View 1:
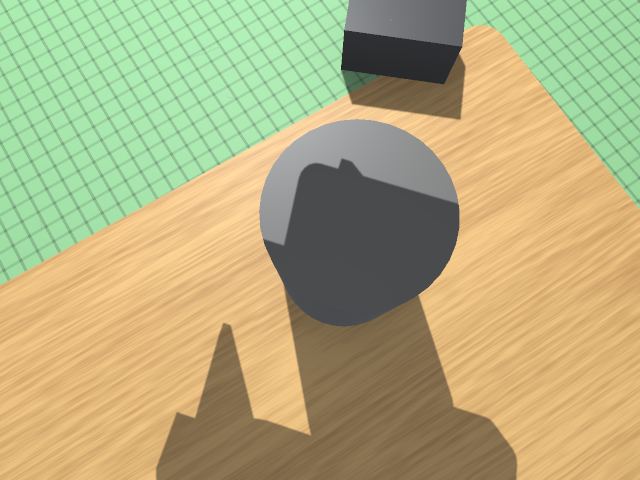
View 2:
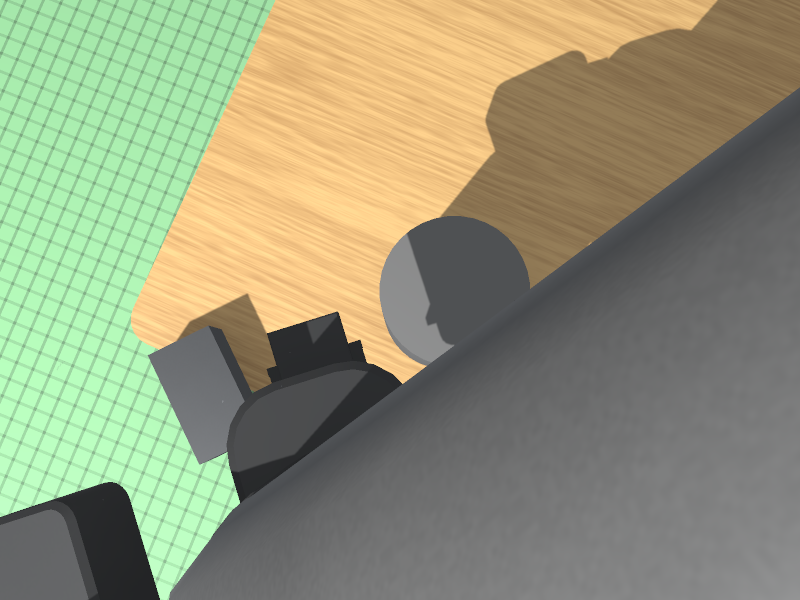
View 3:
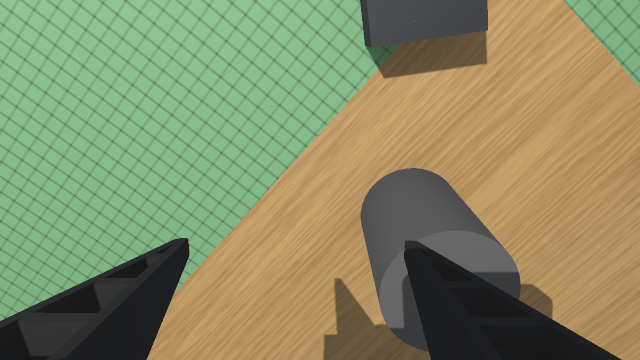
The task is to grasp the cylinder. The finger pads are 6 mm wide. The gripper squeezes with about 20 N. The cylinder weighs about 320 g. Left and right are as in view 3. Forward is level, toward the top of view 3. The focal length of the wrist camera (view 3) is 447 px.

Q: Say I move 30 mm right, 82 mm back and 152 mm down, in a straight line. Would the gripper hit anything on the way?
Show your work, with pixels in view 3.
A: Path of the gripper's tip: (296, 247) to (352, 253)
Height above the table: 164 mm to 12 mm
After 76 mm, a finger hits the cylinder at (401, 250).
Answer: Yes.

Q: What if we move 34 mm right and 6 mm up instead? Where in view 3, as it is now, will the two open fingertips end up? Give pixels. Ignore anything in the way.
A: (303, 256) and (527, 258)

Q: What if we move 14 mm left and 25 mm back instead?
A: (151, 319) and (354, 320)

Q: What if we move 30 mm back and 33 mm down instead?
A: (219, 277) and (384, 279)

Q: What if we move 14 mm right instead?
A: (236, 246) and (451, 248)

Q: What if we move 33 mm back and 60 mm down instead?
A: (232, 251) and (375, 253)

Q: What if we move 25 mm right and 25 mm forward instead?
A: (271, 166) and (499, 169)

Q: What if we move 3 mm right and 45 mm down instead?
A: (226, 194) and (389, 196)
